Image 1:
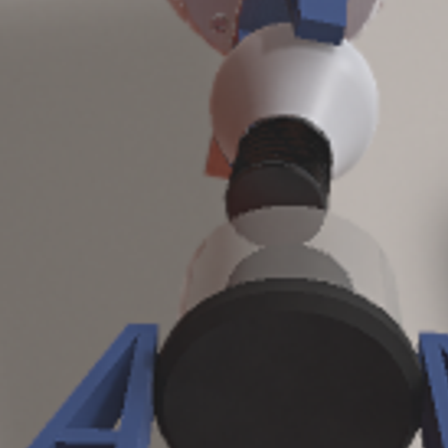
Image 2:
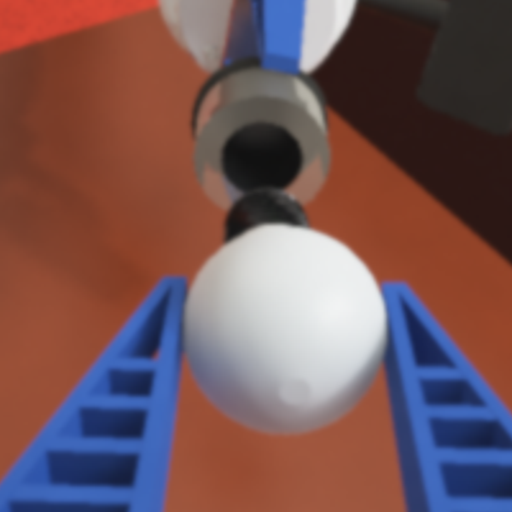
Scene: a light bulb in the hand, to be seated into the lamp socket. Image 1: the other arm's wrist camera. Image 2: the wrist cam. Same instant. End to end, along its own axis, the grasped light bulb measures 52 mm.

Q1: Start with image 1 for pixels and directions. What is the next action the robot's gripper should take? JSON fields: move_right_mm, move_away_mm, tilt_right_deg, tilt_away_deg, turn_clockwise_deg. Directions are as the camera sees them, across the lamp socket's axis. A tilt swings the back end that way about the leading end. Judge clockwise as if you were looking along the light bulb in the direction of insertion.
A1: {"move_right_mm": 2.6, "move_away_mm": 0.6, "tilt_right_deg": -4, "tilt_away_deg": 2, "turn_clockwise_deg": 0}
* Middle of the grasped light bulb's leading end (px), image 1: [275, 209]
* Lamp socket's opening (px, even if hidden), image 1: [289, 299]
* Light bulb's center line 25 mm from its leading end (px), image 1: [288, 136]
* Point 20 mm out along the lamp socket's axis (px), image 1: [291, 226]
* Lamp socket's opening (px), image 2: [261, 160]
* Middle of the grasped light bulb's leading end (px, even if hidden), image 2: [265, 225]
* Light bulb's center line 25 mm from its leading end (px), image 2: [277, 290]
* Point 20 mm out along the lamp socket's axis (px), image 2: [264, 203]
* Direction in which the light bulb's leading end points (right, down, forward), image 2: [-0.07, -0.40, 0.92]
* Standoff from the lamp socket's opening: 24 mm
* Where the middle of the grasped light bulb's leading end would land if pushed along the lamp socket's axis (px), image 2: [262, 170]
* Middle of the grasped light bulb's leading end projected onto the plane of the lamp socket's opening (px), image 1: [271, 294]
